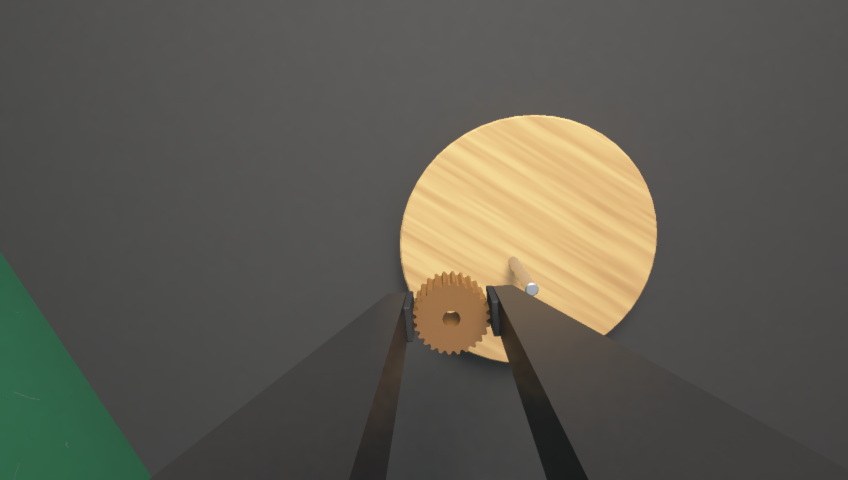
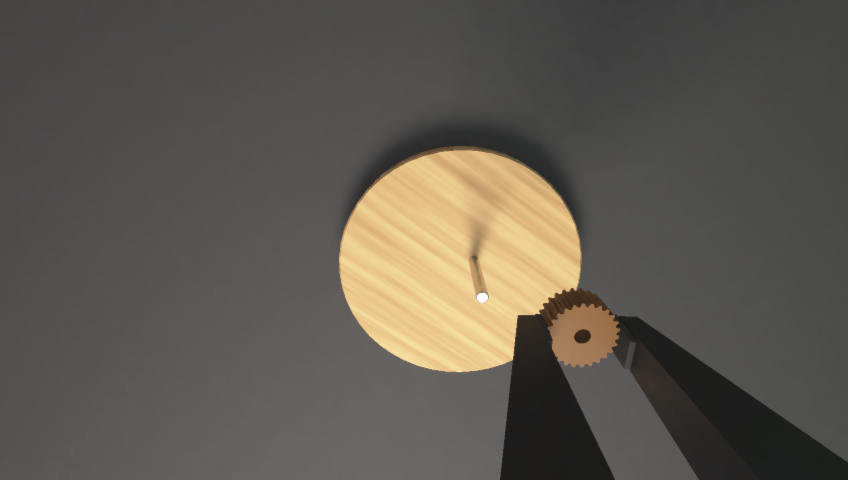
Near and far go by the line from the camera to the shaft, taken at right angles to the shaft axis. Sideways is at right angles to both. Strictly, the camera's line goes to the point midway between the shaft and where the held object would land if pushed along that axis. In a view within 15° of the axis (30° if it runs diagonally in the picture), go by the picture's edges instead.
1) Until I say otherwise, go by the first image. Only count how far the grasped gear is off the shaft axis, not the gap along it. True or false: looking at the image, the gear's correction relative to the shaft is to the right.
True

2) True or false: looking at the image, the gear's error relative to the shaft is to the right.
False

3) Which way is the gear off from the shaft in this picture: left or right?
left
